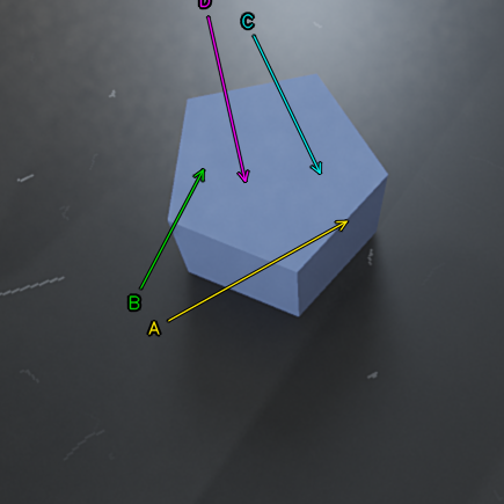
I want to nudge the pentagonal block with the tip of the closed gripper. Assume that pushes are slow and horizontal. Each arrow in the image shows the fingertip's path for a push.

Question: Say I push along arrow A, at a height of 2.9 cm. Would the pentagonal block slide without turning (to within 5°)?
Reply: No.
